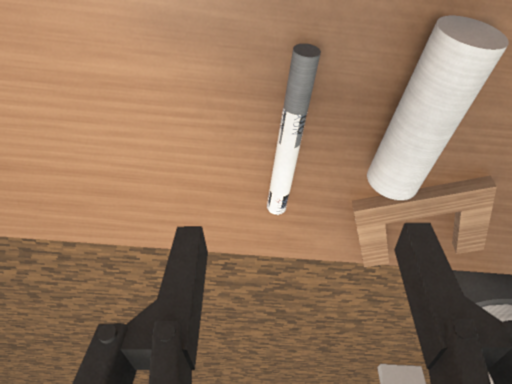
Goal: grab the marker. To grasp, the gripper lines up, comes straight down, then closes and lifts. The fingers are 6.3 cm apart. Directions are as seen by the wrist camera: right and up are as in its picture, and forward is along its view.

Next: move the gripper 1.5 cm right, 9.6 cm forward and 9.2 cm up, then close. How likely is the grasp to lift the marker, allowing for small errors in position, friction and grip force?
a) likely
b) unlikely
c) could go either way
b

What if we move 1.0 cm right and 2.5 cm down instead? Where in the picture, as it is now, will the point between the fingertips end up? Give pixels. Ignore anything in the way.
(330, 315)

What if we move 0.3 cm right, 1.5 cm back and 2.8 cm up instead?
(317, 149)

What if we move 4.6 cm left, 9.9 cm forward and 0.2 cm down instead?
(201, 221)

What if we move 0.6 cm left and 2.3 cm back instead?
(287, 248)

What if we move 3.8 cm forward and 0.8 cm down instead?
(289, 246)

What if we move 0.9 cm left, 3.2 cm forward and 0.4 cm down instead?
(271, 239)

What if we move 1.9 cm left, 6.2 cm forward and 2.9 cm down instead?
(247, 285)

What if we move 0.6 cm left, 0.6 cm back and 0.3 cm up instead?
(284, 231)
